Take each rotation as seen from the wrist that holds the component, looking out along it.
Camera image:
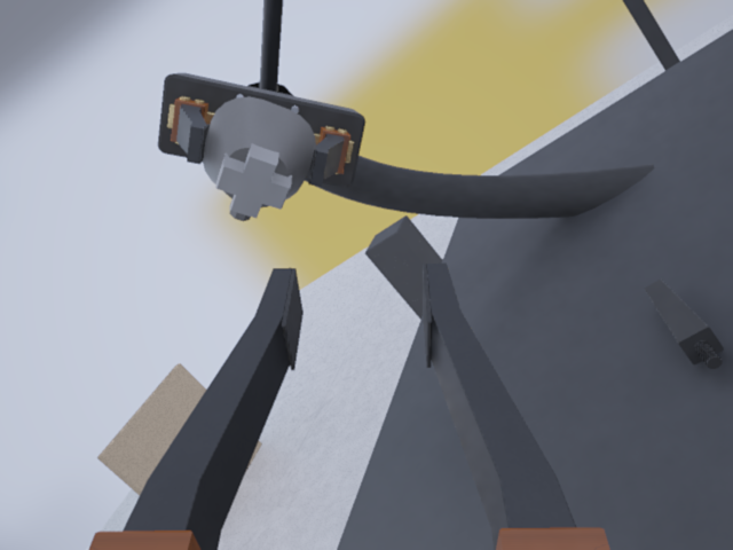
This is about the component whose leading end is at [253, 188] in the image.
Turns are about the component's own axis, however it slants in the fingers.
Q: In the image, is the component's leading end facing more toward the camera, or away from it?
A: toward
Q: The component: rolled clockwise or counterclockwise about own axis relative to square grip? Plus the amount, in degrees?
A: 10° counterclockwise
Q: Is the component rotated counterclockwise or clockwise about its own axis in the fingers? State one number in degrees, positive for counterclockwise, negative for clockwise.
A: +10
